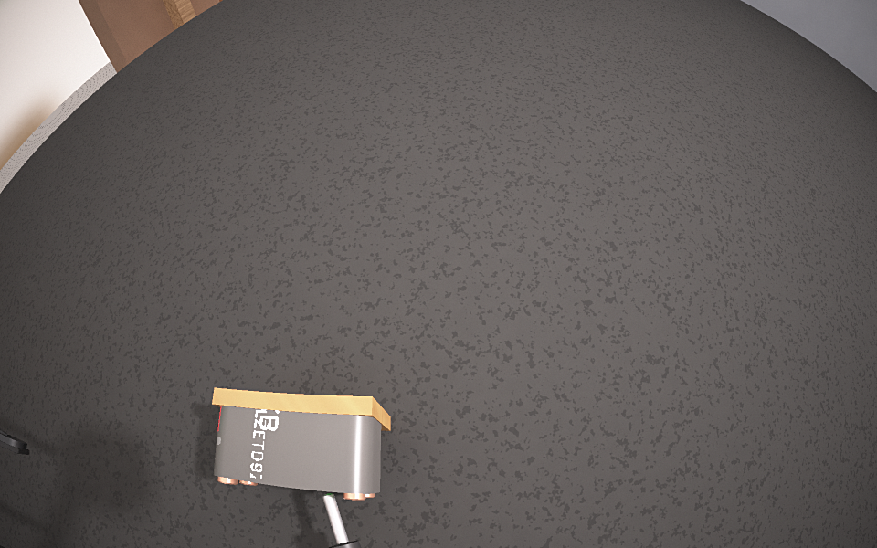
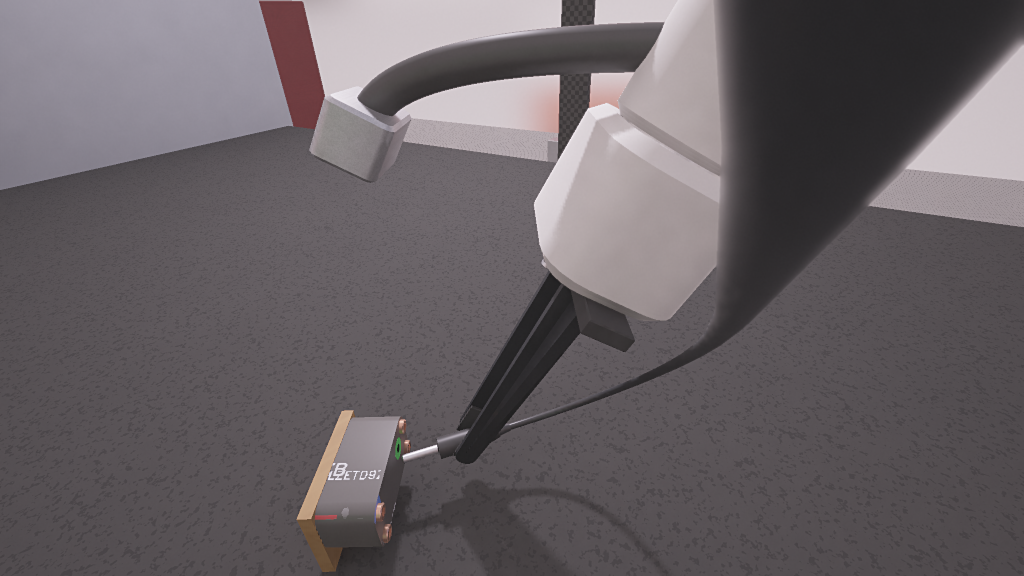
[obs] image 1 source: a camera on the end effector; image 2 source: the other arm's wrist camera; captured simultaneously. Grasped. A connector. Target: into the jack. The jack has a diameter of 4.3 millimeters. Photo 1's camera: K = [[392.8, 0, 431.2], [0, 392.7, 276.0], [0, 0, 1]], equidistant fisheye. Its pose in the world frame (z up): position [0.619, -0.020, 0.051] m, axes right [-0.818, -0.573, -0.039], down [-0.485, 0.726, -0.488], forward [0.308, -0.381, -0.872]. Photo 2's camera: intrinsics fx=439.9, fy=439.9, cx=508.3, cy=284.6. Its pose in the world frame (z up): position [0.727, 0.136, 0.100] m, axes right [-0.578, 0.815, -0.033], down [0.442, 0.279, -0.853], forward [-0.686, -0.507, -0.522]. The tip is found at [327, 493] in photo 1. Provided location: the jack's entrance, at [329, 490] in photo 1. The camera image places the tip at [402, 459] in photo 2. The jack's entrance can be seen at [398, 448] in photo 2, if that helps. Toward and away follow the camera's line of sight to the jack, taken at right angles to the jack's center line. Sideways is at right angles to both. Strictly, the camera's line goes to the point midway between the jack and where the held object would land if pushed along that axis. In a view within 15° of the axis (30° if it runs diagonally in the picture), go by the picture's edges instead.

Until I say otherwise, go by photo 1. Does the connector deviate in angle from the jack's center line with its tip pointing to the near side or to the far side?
far side
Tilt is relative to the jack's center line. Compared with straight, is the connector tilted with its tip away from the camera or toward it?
It's tilted with its tip away from the camera.
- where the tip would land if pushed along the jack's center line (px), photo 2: [399, 459]
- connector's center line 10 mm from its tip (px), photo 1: [336, 521]
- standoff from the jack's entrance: 1.5 mm
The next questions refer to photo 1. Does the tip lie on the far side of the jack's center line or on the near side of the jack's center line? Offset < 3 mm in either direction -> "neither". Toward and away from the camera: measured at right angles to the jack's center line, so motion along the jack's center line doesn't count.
far side
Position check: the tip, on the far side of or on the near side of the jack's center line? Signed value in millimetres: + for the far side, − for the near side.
5.9
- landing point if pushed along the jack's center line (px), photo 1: [327, 489]
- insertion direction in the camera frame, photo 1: [-0.01, -0.87, 0.49]
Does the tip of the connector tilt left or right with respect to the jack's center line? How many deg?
17° left
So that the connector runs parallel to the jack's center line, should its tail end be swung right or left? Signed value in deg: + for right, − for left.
-17
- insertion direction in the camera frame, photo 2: [-1.00, 0.03, 0.01]
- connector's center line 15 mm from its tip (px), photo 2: [432, 450]
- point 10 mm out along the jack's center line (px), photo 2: [418, 447]
